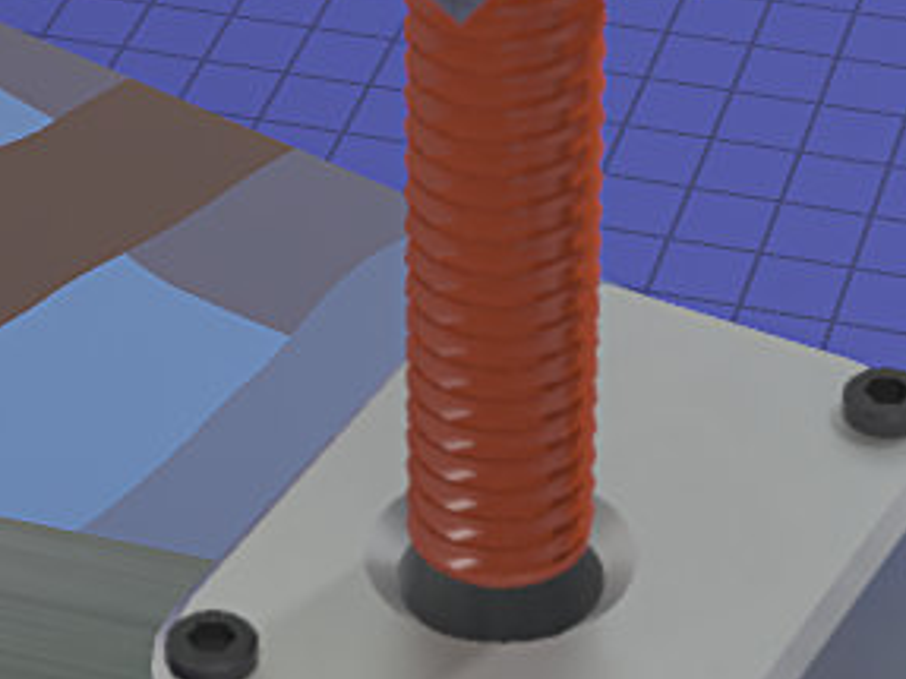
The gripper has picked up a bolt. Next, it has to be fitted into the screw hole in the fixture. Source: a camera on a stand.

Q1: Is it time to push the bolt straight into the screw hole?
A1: Yes. It's lined up and straight, so slide it straight in.
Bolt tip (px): (500, 532)
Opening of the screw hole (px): (500, 553)
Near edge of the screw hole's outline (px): (499, 622)
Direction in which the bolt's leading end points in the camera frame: [0.03, 0.80, 0.60]
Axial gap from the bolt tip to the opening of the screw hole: 1.7 mm
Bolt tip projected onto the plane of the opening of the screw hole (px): (500, 553)
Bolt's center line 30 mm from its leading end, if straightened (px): (502, 140)
